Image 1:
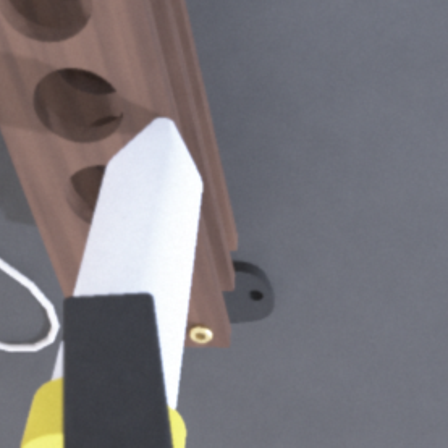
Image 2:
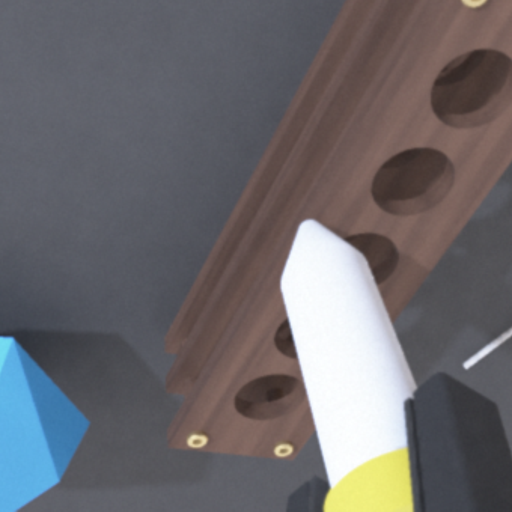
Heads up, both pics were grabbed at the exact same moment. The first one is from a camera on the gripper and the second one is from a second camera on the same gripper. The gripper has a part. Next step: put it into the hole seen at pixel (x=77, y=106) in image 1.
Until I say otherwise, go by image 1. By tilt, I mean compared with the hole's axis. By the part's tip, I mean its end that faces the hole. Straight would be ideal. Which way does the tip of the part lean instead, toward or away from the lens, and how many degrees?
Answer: Toward the lens, 3°
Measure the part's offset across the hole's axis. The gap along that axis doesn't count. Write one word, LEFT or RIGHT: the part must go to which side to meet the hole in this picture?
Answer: LEFT
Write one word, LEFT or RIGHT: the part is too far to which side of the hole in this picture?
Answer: RIGHT
